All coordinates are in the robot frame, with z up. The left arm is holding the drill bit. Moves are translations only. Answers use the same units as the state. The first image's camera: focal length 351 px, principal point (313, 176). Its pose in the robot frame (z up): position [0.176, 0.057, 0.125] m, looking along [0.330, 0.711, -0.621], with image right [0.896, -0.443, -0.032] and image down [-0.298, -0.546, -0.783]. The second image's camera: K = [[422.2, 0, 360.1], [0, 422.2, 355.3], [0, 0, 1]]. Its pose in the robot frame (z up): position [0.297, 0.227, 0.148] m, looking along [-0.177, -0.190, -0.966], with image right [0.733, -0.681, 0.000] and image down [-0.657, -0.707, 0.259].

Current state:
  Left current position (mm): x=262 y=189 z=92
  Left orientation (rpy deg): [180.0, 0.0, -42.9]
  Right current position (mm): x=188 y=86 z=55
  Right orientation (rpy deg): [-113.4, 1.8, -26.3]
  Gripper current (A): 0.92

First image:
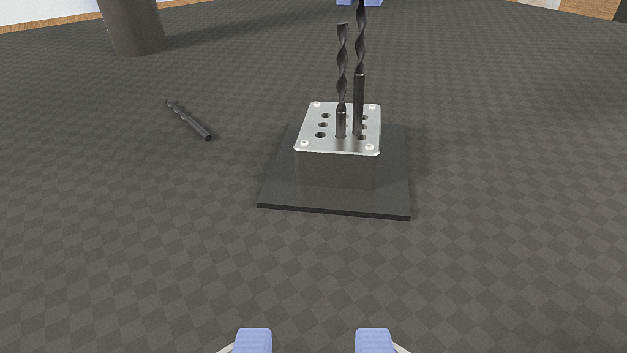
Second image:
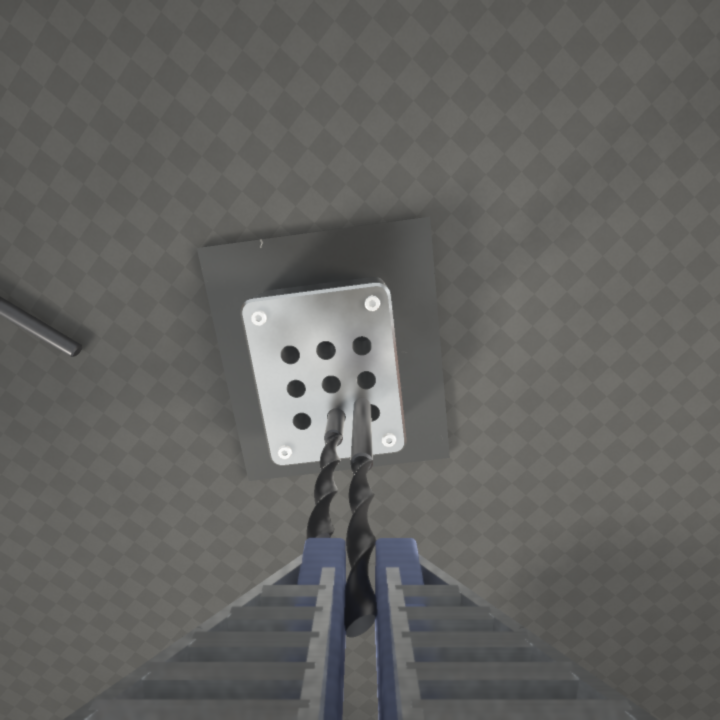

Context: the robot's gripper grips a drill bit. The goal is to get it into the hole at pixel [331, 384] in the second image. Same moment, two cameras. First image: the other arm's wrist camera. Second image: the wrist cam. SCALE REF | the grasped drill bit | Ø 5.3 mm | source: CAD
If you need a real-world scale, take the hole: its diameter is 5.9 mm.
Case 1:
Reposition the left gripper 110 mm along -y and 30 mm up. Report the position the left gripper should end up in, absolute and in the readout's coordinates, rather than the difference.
x=262 y=79 z=122
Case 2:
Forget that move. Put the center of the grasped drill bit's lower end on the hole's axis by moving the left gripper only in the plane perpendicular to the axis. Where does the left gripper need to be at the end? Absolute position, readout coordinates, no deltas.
x=260 y=200 z=92
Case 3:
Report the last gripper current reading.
0.92 A
